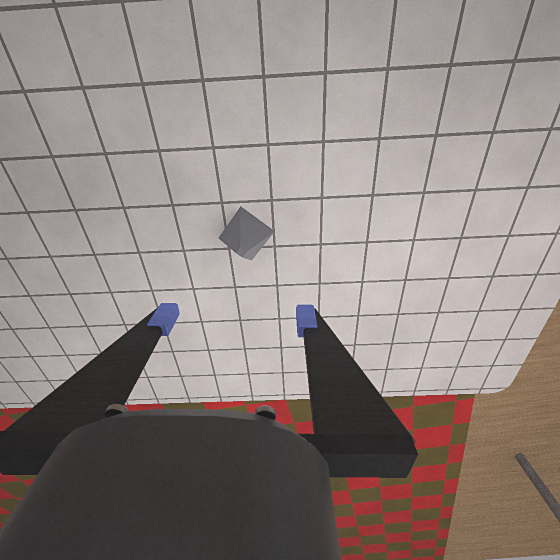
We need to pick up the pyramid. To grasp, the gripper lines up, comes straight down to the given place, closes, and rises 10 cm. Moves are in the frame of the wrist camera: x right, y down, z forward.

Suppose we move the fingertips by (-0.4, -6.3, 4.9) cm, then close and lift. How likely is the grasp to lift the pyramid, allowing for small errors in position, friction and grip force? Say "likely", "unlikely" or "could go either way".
unlikely

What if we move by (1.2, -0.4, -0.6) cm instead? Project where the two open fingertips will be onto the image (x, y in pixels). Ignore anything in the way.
(201, 302) and (322, 303)

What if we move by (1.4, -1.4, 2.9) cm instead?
(220, 279) and (316, 281)

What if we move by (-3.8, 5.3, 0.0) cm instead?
(101, 417) and (218, 418)

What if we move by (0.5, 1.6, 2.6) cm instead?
(204, 330) and (301, 331)
